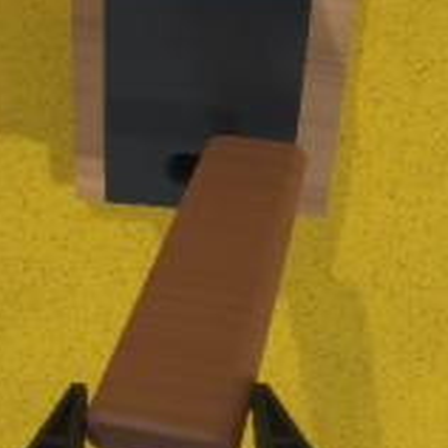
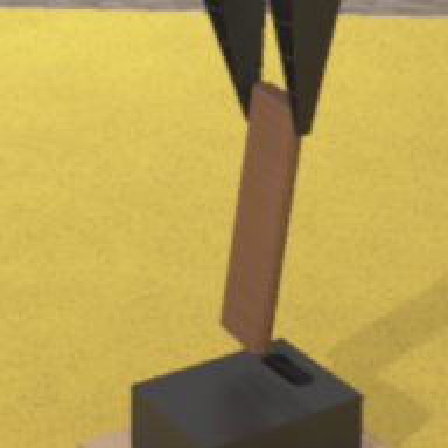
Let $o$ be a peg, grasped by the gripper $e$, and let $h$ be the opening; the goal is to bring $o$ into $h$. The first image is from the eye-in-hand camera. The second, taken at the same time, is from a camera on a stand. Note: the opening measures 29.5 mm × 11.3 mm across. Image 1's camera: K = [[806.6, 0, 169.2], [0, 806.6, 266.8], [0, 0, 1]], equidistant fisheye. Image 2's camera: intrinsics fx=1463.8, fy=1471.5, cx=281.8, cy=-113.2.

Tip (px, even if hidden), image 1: (256, 154)
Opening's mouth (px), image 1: (213, 173)
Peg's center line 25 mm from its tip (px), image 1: (241, 200)
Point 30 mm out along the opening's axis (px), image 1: (206, 225)
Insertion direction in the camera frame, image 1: [0.11, -0.57, 0.82]
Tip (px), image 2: (244, 337)
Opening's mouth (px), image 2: (287, 368)
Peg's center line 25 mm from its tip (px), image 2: (252, 284)
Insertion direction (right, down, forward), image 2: [-0.02, 0.98, 0.17]
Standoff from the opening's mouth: 12.2 mm
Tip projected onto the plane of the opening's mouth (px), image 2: (243, 365)
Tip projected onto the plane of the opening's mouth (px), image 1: (257, 135)
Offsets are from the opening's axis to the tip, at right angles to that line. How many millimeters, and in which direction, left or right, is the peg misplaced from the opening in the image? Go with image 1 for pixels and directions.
12.2 mm, right
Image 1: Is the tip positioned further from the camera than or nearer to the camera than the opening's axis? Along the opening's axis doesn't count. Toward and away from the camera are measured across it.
Nearer
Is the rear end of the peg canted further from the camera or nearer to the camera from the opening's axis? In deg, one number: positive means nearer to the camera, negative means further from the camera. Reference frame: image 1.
-3
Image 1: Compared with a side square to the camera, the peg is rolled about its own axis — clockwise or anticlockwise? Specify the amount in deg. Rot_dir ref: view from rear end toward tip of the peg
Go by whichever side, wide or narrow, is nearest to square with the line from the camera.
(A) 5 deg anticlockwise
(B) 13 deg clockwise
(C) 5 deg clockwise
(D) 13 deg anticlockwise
D
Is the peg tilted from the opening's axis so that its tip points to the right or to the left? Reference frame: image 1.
Right
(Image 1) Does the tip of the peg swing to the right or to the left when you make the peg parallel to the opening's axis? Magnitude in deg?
8 deg left
